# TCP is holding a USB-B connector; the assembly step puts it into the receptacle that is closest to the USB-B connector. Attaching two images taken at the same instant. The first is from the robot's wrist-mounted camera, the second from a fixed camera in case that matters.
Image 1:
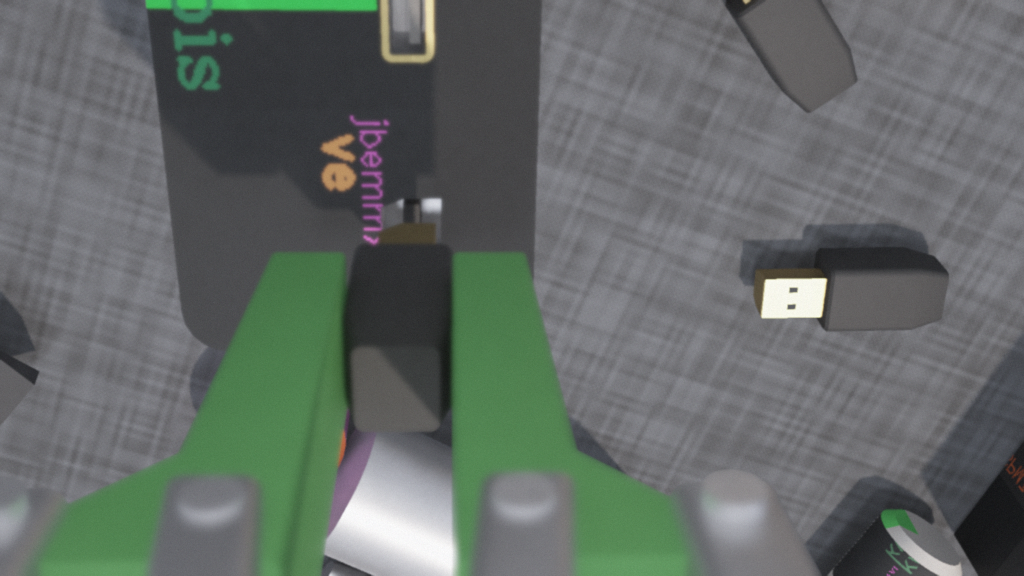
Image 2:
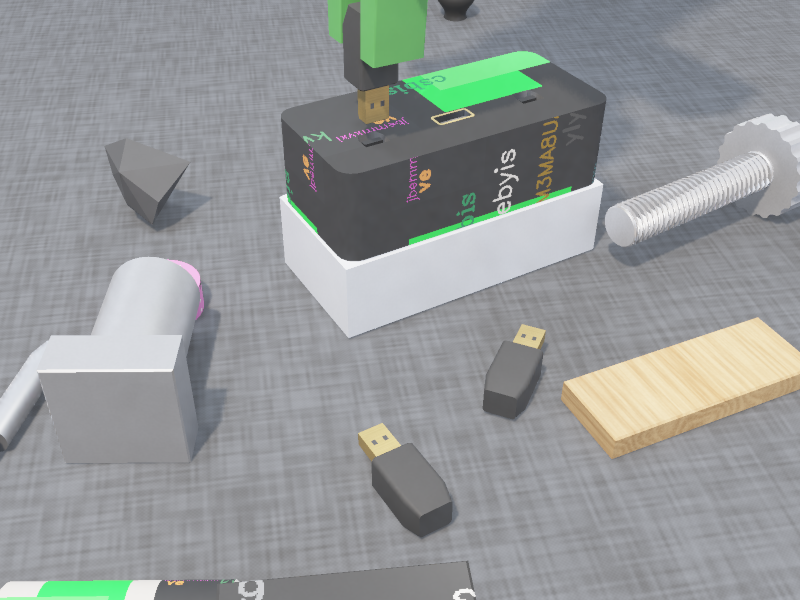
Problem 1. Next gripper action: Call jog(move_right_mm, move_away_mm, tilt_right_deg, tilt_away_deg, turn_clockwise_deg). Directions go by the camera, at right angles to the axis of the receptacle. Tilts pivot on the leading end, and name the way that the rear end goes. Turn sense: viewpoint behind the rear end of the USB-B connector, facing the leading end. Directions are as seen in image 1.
jog(0.2, 0.1, 0, 0, 0)
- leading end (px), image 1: [407, 250]
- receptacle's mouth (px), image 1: [411, 228]
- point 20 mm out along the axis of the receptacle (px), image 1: [406, 295]
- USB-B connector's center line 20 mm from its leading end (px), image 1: [401, 323]
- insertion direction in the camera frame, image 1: [-0.04, -0.44, 0.90]
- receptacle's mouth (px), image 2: [372, 138]
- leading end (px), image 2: [371, 117]
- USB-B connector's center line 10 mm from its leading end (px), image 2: [371, 86]
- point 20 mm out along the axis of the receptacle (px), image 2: [371, 78]
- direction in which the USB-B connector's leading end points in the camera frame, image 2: [-0.01, 0.79, 0.61]
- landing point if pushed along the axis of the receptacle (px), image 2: [372, 138]
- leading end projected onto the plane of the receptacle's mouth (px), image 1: [409, 228]
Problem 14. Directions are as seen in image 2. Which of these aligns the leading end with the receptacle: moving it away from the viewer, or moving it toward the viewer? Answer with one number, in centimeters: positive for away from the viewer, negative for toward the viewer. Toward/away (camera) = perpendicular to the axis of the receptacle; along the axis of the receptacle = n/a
-0.02
